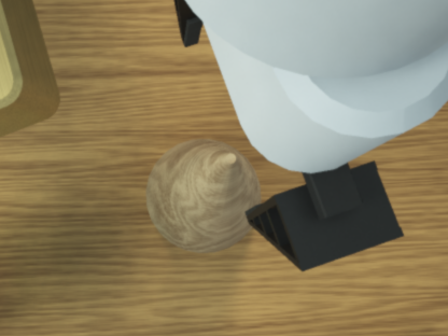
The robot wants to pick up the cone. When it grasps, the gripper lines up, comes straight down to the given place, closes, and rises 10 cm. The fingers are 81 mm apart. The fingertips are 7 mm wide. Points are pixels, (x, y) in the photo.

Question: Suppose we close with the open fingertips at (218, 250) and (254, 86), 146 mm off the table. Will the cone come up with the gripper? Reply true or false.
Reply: false
